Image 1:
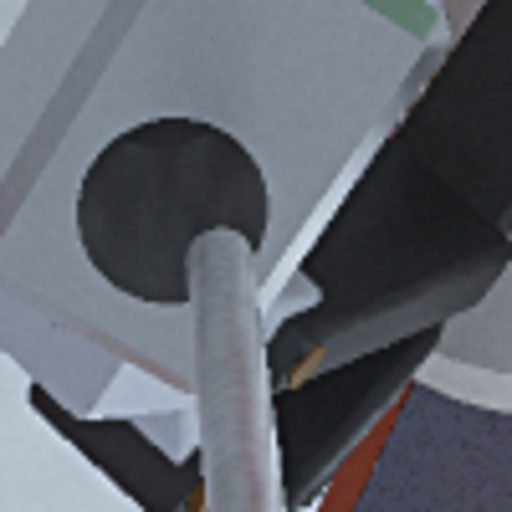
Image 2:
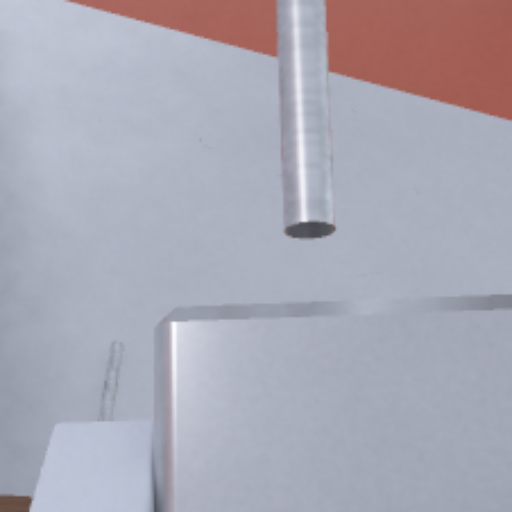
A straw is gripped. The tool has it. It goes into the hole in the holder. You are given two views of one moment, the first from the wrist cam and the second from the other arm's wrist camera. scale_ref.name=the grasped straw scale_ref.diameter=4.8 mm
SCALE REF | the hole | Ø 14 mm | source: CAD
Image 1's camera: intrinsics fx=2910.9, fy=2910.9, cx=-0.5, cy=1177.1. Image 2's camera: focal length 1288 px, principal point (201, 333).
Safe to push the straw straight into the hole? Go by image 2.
Yes. It's lined up and straight, so guide it straight in.
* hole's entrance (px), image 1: (172, 213)
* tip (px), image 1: (219, 261)
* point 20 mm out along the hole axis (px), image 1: (181, 332)
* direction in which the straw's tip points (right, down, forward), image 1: [0.01, -0.66, 0.75]
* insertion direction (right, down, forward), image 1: [0.02, -0.65, 0.76]
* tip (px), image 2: (309, 230)
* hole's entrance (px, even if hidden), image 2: (295, 329)
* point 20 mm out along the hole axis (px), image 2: (288, 131)
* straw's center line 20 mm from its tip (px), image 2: (301, 34)
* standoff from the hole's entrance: 8.8 mm
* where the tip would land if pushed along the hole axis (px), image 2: (313, 321)
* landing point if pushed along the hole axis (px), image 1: (214, 210)
